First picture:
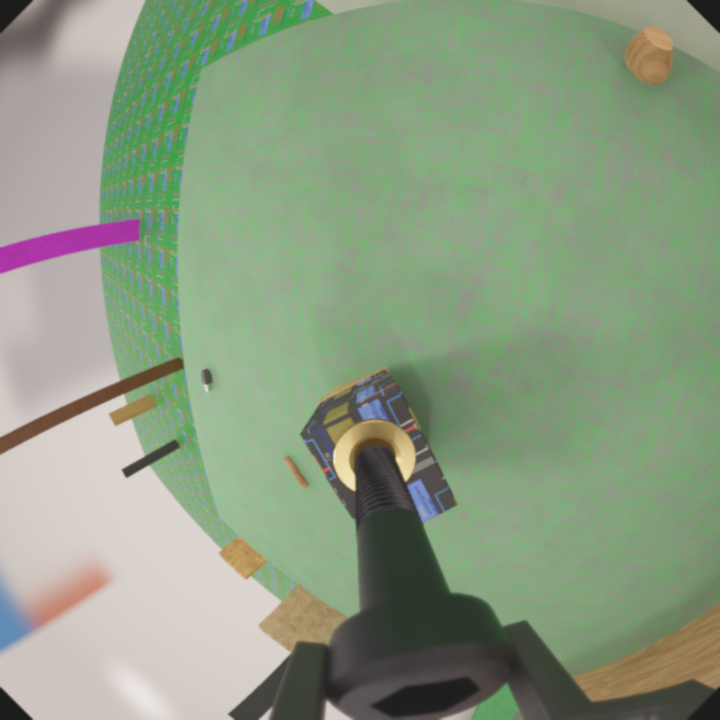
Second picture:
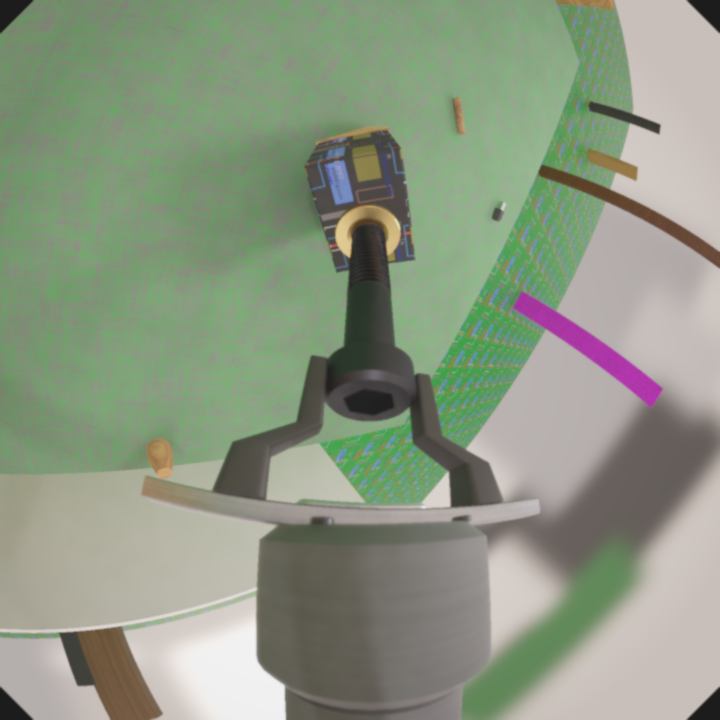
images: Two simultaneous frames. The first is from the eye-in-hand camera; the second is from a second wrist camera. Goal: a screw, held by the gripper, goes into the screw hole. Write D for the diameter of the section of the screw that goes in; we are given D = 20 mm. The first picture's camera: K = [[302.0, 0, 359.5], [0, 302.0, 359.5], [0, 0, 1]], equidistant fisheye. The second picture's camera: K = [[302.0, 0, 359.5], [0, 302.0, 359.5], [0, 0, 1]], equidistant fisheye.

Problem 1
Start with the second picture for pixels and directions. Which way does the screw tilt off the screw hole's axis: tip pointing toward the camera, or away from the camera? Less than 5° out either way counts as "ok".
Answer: ok
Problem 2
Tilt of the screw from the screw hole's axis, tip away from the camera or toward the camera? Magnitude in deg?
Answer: 0°
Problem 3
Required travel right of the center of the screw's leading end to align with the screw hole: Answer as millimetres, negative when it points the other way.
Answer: 0
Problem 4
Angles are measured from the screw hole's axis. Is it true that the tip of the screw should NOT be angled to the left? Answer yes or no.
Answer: no
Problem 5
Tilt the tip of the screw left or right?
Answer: Left
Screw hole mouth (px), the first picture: [375, 460]
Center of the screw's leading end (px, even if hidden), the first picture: [375, 464]
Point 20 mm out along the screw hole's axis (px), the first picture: [377, 478]
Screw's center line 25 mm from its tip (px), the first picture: [380, 488]
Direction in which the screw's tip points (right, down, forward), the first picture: [-0.03, -0.04, 1.00]
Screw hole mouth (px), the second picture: [367, 235]
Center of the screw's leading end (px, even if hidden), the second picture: [368, 237]
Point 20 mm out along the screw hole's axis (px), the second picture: [369, 252]
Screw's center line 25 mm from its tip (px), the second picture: [368, 259]
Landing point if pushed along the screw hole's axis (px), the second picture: [368, 234]
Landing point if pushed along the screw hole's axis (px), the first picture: [375, 461]
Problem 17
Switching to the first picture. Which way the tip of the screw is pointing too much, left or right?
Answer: It points too much to the left.
